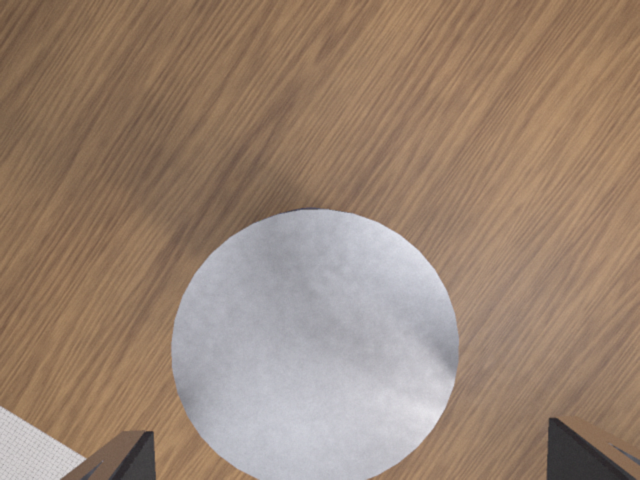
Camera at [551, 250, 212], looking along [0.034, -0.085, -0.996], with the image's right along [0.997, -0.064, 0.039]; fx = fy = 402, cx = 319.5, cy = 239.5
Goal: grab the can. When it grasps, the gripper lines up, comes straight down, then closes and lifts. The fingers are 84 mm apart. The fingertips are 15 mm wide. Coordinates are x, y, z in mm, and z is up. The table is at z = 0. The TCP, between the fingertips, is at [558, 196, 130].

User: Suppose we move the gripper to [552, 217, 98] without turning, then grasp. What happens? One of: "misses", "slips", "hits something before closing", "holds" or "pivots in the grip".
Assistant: holds

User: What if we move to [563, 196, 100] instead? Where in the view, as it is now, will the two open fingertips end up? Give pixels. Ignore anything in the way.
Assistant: [211, 395] and [500, 386]

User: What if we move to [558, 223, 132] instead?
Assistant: [137, 340] and [551, 330]
